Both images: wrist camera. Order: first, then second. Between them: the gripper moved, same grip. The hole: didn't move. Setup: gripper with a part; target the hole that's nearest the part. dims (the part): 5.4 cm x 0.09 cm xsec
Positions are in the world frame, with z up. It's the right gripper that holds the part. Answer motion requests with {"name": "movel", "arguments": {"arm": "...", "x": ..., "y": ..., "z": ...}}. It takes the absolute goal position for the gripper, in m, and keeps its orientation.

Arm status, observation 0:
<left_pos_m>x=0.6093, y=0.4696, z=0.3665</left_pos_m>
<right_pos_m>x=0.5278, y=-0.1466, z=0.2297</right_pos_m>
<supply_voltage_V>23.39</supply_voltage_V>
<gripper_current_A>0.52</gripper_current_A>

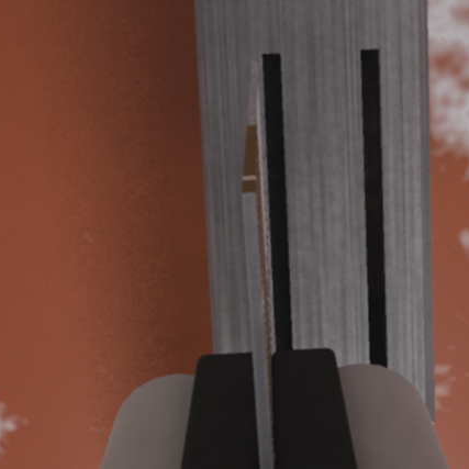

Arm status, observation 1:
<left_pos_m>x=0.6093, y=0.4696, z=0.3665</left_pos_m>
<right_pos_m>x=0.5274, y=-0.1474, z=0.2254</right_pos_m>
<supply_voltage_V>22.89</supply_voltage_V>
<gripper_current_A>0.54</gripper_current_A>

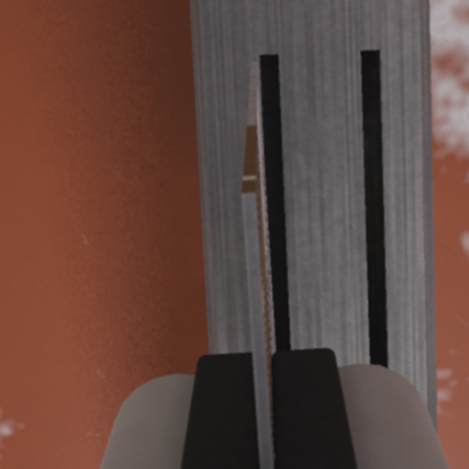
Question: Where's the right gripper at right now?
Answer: x=0.5274, y=-0.1474, z=0.2254
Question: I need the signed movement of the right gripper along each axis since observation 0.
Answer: x=-0.0004, y=-0.0008, z=-0.0043
